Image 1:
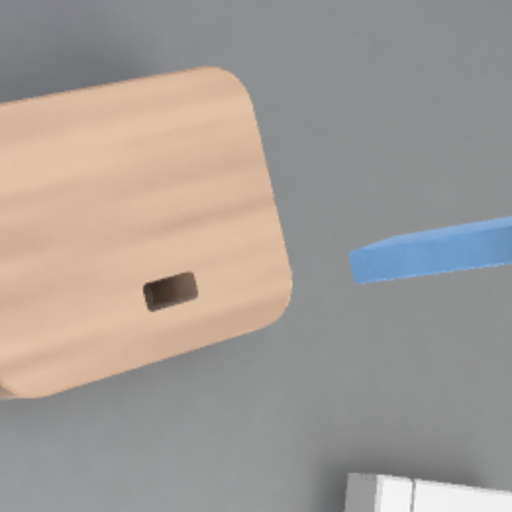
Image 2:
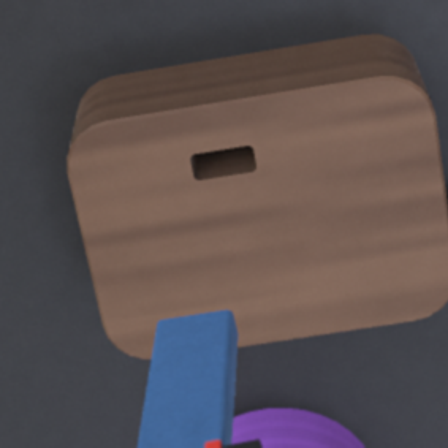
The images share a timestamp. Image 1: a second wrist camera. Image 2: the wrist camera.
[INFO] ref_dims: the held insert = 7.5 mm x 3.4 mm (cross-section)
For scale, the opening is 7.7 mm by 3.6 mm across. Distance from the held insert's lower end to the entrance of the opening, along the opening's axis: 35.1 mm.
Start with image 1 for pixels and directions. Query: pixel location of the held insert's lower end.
(377, 259)
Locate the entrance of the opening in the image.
(171, 291)
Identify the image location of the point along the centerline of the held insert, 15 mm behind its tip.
(490, 242)
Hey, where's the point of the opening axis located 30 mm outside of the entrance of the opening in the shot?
(323, 269)
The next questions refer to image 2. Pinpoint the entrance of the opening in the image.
(223, 163)
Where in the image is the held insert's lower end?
(197, 329)
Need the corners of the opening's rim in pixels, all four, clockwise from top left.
(189, 154), (252, 144), (257, 171), (194, 181)
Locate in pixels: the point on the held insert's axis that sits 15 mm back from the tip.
(186, 429)
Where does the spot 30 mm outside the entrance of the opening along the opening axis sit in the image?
(227, 297)
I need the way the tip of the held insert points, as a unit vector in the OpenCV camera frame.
[0.07, -0.33, 0.94]
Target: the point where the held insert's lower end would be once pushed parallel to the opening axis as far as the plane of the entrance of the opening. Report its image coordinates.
(198, 166)
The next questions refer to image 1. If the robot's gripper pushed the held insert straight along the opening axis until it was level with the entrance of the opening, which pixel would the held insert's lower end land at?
(191, 286)
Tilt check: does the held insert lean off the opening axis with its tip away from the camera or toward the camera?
toward
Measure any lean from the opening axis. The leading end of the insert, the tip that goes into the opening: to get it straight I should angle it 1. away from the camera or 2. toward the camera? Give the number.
1
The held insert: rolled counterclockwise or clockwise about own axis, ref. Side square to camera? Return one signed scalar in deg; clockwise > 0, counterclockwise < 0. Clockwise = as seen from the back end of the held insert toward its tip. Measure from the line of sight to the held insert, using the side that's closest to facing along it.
-8
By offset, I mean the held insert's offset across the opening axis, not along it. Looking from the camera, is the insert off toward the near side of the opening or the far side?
Far side
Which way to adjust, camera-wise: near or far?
Near.
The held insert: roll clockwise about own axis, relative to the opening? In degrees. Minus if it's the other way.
-2
